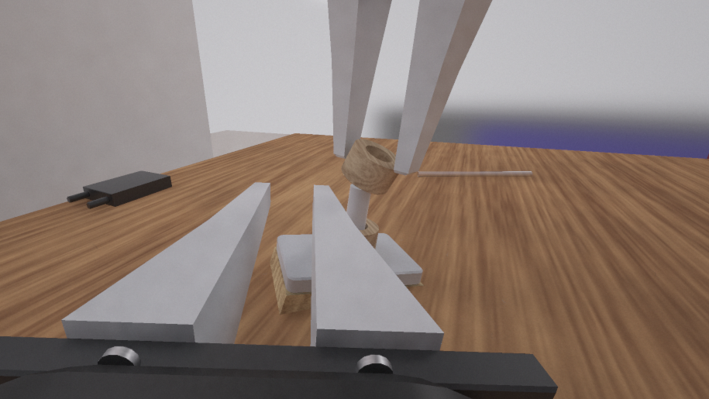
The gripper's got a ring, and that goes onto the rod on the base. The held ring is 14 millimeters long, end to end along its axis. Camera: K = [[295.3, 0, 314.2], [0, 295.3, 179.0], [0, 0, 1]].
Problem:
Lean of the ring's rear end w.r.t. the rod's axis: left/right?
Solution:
right

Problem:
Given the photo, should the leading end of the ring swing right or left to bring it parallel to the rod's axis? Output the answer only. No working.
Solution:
right

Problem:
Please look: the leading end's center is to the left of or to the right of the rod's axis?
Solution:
right

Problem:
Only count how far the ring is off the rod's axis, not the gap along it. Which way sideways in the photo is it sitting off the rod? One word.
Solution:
right

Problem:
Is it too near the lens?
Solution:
Yes

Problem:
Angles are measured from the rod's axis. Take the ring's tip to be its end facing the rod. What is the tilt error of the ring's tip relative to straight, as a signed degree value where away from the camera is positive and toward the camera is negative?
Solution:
+12°

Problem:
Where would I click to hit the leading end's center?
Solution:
[364, 178]

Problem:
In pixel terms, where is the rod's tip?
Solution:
[361, 186]

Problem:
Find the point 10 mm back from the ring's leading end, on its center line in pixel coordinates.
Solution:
[374, 160]

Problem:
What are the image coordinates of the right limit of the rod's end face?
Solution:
[371, 188]

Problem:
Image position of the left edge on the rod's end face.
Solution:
[350, 184]

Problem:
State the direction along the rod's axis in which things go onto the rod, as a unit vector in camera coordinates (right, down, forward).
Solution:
[-0.11, 0.95, 0.28]

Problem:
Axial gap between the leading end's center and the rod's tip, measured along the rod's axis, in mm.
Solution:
6 mm

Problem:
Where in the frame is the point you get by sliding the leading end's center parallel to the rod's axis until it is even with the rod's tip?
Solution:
[362, 189]

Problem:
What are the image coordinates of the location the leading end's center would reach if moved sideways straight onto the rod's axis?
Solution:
[362, 175]

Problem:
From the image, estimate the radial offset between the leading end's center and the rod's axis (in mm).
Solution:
4
